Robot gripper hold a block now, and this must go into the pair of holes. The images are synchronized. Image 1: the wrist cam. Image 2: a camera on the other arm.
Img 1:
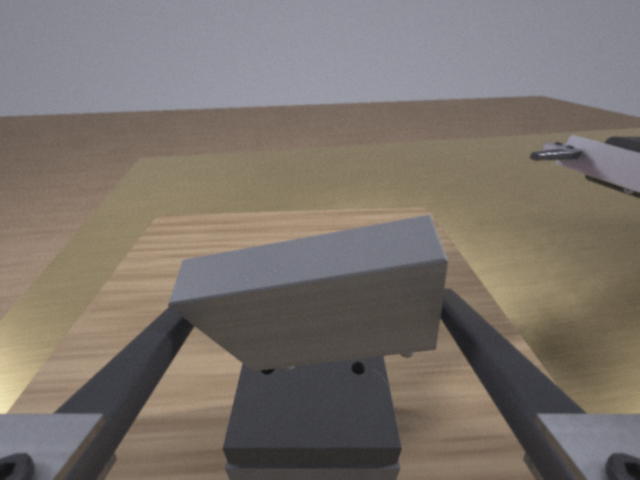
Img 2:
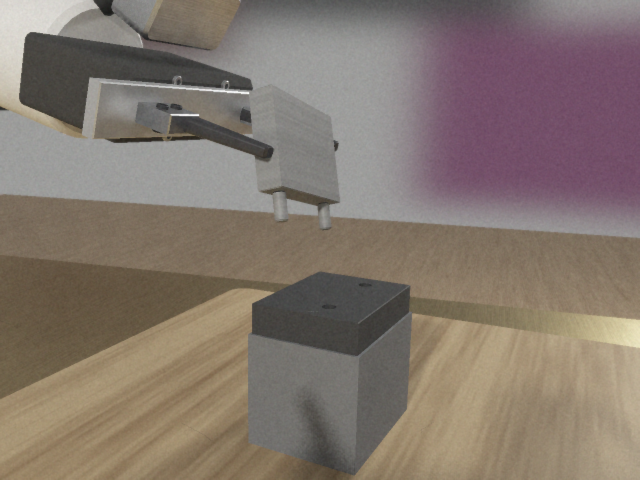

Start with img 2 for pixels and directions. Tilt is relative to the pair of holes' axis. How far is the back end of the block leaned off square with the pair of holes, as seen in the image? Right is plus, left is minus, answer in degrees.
-7°
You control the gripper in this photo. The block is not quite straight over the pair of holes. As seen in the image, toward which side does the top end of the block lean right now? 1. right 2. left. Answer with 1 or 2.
2
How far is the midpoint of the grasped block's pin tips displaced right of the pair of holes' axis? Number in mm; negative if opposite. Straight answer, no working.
-18.7
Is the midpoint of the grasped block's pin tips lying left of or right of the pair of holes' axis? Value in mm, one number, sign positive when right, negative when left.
-18.7
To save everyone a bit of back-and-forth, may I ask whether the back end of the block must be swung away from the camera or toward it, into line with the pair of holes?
Toward
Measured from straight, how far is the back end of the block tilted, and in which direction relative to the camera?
19°, away from the camera
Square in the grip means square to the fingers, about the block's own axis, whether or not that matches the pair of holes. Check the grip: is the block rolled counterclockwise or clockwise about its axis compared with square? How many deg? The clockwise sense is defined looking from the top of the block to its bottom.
Counterclockwise, 2 degrees
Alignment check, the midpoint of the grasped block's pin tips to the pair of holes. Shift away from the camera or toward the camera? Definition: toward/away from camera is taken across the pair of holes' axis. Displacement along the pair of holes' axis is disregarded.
Away
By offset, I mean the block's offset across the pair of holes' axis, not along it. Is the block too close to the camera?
Yes.
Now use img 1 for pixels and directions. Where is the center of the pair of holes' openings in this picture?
[312, 368]
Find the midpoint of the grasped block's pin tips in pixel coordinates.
[345, 356]
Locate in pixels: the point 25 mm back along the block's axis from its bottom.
[328, 322]
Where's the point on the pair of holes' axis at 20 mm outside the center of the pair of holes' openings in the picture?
[312, 336]
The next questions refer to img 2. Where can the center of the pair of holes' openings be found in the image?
[348, 295]
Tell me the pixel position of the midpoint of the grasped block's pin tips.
[305, 225]
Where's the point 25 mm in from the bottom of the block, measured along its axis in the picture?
[299, 166]
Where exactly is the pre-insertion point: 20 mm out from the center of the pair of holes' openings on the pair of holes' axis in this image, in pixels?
[349, 249]
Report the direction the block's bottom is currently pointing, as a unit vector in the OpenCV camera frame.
[0.10, 0.99, -0.13]
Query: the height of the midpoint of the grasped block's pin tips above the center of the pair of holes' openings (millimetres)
30.1 mm
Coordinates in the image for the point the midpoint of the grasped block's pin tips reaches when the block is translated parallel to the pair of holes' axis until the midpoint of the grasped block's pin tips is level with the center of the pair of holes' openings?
[304, 296]
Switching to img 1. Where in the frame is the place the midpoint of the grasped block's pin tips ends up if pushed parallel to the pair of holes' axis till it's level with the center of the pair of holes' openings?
[341, 406]
